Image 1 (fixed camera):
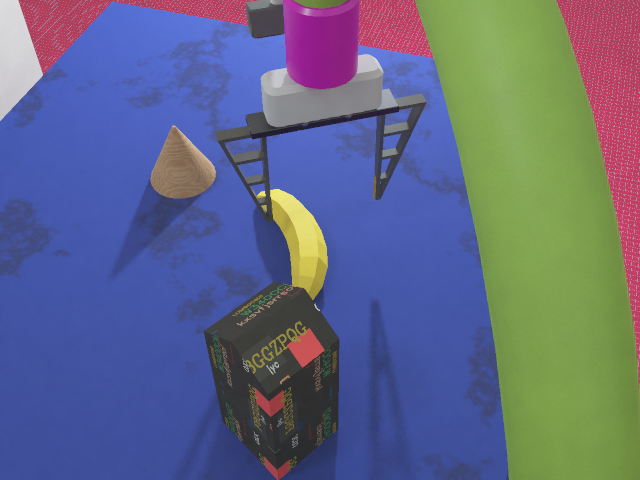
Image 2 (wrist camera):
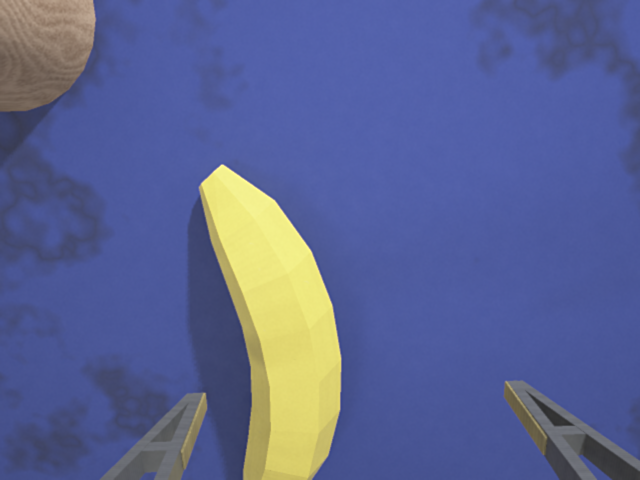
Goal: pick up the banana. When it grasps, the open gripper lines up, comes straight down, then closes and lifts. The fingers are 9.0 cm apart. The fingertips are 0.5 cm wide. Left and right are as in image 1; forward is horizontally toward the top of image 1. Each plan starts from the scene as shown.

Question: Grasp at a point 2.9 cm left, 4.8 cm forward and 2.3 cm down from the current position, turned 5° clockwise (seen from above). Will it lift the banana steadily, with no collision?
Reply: No.

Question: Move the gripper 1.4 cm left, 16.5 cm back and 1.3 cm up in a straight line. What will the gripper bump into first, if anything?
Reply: The carton

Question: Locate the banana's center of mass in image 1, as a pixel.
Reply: (298, 237)
